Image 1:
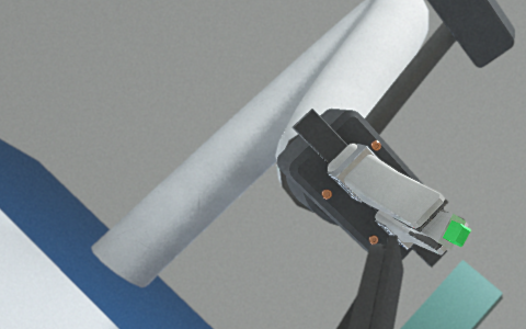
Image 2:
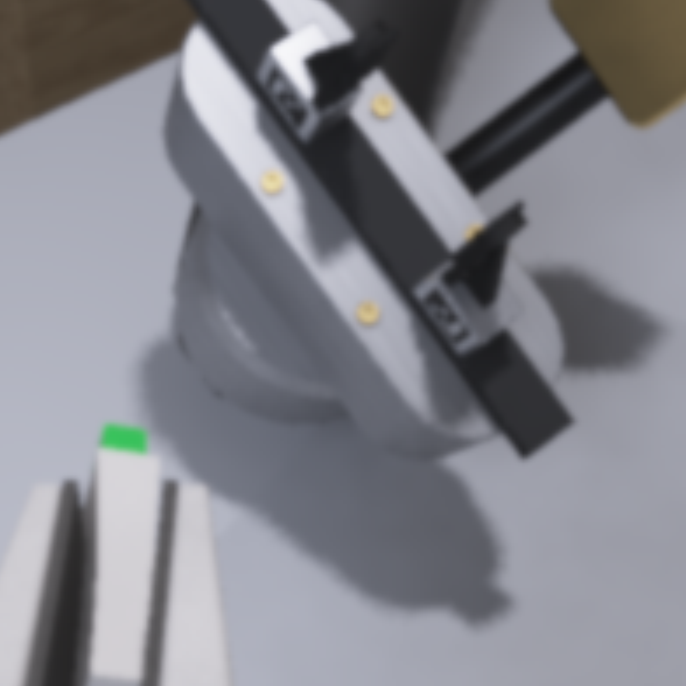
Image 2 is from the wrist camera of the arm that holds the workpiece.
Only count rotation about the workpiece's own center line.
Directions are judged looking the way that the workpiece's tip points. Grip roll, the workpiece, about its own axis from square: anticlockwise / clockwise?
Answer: clockwise
